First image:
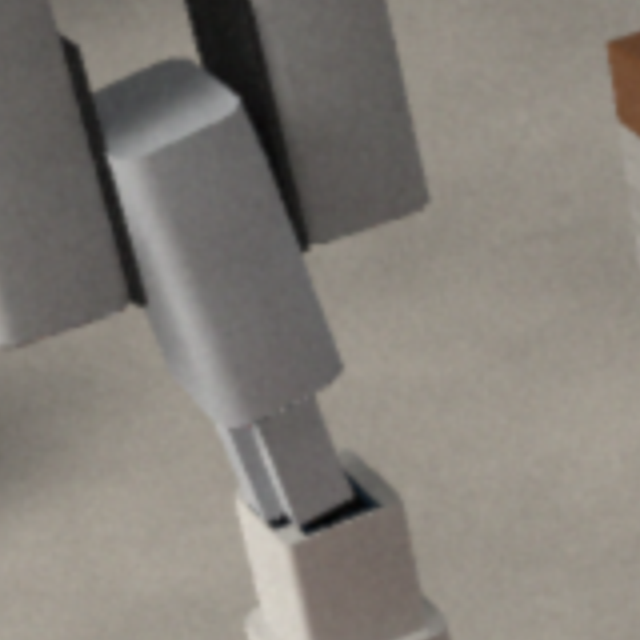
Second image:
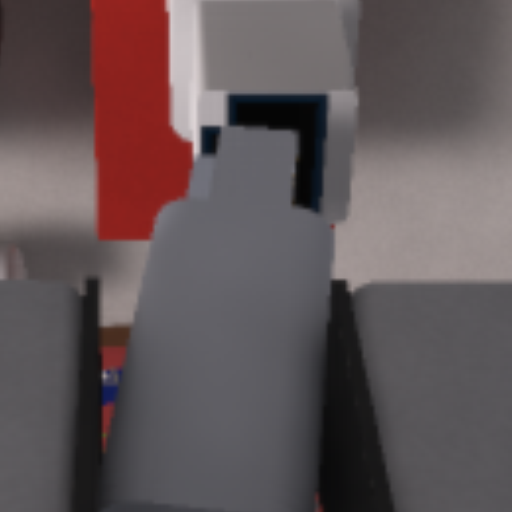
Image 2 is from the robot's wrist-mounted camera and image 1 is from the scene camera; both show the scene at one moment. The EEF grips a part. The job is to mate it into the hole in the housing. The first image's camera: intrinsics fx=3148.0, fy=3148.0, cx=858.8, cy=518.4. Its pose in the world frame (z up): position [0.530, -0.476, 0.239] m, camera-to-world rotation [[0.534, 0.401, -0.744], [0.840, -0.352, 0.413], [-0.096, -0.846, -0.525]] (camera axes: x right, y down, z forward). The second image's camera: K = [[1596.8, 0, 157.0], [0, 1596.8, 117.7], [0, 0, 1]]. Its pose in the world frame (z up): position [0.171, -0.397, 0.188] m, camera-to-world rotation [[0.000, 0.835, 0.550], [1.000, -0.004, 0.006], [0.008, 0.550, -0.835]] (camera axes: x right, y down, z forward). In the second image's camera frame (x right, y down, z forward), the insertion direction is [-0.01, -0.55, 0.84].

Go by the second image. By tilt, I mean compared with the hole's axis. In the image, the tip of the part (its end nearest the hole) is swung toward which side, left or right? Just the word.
right
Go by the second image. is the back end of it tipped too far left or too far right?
left
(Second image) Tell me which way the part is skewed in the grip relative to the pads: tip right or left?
Right
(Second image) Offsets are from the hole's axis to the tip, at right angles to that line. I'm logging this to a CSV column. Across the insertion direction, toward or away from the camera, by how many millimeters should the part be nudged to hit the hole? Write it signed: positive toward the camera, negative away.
0.9
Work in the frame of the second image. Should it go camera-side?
Yes.
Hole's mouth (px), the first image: [317, 495]
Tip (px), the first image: [304, 490]
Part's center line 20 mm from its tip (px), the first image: [241, 333]
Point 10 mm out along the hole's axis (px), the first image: [299, 413]
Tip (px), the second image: [256, 181]
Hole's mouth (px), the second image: [275, 158]
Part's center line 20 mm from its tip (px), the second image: [235, 330]
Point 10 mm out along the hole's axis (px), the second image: [283, 227]
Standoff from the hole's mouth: 0.19 cm
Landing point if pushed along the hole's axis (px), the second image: [255, 169]
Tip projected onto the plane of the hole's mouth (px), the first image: [307, 505]
